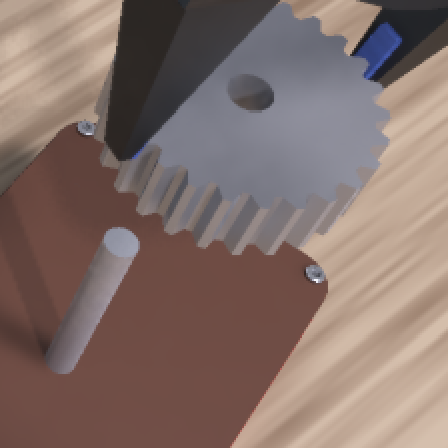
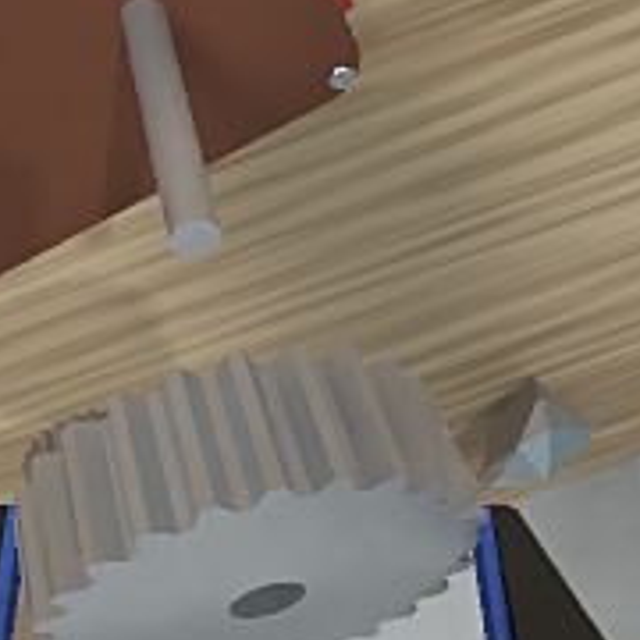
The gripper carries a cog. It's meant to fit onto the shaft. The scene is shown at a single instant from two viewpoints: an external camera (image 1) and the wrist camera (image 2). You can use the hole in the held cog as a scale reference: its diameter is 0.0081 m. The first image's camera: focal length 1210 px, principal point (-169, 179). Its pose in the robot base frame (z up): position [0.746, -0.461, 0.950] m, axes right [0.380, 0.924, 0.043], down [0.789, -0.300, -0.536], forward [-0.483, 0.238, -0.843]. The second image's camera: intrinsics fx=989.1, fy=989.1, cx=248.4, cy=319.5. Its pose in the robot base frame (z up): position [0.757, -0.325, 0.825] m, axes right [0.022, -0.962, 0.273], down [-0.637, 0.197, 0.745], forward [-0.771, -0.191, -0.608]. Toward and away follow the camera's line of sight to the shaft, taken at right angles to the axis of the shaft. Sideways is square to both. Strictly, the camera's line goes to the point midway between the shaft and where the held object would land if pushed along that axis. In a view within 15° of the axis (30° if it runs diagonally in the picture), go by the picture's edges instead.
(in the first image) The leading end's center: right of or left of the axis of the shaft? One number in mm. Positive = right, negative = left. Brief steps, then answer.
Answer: Leading end at (223, 142), shaft at (121, 242)
Gap along the axis ≈ 42.2 mm
Pushed straight on, it lands at (152, 266)
Its miss has a component of 38.5 px right
Scale that way ≈ 4.91 px/mm
Offset = 38.5 / 4.91 = 7.8 mm
=> +7.8

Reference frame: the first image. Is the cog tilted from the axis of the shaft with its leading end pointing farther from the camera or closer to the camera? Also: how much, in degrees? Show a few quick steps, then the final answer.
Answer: If it were straight, the cog would be seen about 44° from end-on
It's seen about 41° from end-on
Its back end leans 44 - 41 = 3° closer to the camera, so its leading end points farther from the camera
=> 3° farther

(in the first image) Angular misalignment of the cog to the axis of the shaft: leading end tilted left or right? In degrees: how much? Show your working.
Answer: Leading end at (223, 142)
10 mm back along its center line: (242, 108)
If it were straight, that would be at (244, 107)
The difference has a component of 1.3 px left
At about 5.95 px/mm, that's 1.3 / 5.95 = 0.2 mm
Its back end leans asin(0.2 / 10) = 1° that way, so its leading end points right
=> 1° right
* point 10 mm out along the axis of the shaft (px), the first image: (135, 215)
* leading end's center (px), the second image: (232, 478)
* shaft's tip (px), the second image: (195, 238)
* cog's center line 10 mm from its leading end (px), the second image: (256, 561)
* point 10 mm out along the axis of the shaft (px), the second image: (208, 292)
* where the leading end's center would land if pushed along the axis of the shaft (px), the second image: (171, 205)

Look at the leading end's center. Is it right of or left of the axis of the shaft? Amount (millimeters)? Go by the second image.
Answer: 2.2 mm left

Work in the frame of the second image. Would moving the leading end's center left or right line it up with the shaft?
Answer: right
